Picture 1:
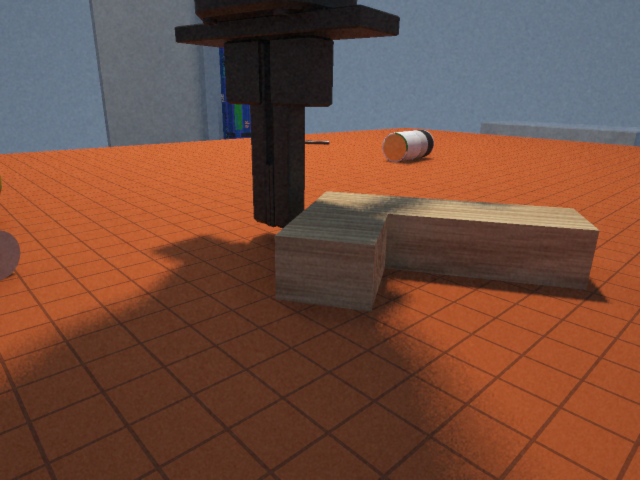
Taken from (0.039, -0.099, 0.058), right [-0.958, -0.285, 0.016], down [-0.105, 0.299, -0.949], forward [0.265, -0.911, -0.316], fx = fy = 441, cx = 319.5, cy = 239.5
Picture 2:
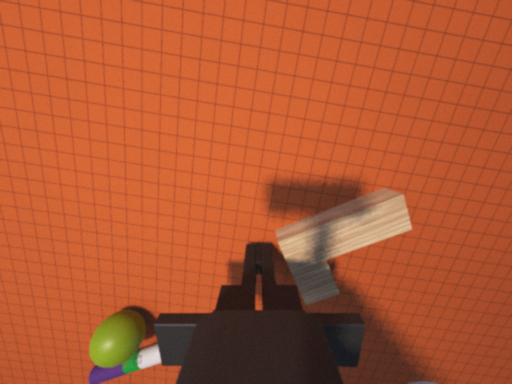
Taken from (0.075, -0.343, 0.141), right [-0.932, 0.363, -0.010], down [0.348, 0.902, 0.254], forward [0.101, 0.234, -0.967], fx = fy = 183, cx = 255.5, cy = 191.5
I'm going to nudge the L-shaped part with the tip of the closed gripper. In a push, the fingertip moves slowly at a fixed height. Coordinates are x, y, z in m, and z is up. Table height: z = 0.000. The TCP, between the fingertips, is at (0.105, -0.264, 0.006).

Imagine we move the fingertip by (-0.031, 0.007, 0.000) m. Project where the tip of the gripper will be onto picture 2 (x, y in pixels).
(297, 243)

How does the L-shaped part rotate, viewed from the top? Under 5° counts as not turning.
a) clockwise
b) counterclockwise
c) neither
c

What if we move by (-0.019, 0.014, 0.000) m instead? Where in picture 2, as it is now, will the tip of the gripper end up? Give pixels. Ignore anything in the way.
(285, 255)
